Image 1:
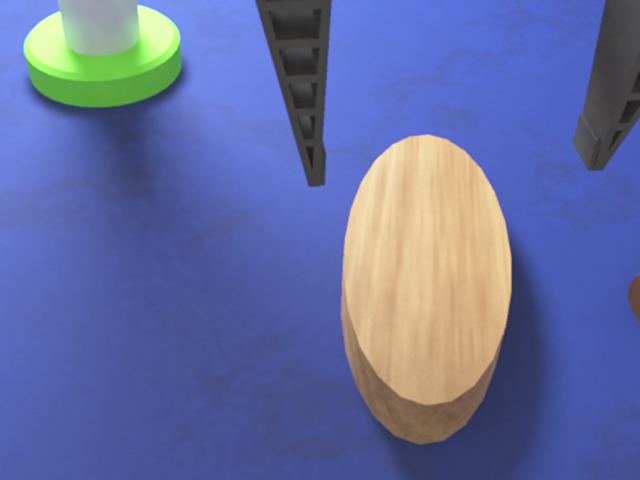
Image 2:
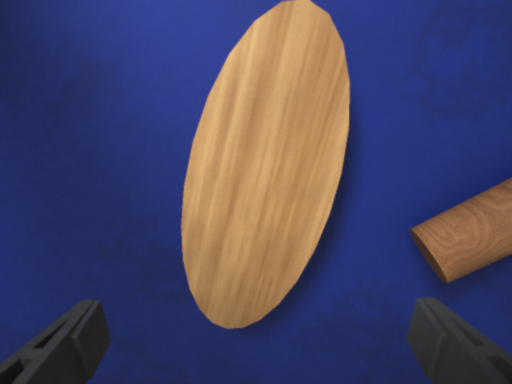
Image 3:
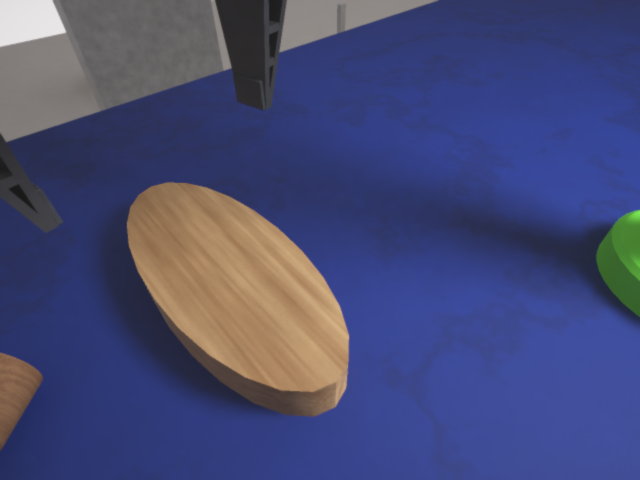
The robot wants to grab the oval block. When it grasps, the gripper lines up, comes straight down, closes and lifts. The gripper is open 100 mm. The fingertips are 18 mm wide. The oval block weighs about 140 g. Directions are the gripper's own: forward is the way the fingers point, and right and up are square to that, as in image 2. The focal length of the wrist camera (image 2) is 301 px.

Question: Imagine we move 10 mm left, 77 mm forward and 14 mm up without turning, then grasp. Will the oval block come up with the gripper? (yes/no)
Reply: yes
